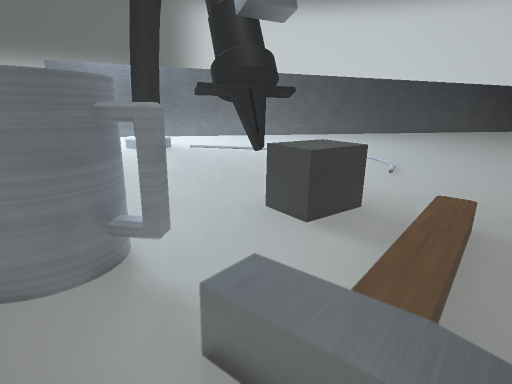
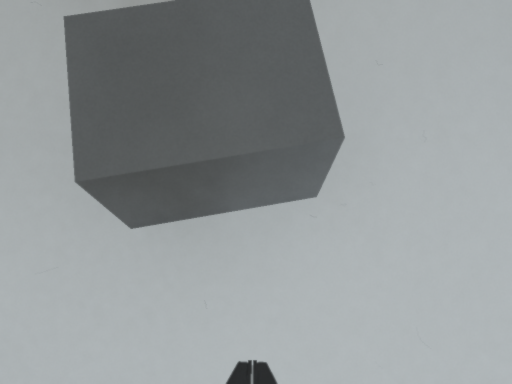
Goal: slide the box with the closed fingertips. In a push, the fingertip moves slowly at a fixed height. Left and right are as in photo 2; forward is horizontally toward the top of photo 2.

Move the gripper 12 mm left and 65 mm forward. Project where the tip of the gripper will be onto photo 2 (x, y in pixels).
[209, 138]

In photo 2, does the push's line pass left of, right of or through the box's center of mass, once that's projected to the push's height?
Through it

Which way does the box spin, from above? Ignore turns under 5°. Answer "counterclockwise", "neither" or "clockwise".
neither

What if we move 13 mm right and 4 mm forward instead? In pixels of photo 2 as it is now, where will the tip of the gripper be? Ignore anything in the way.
[304, 364]

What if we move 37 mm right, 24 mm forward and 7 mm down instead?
[385, 283]

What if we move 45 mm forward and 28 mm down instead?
[252, 226]
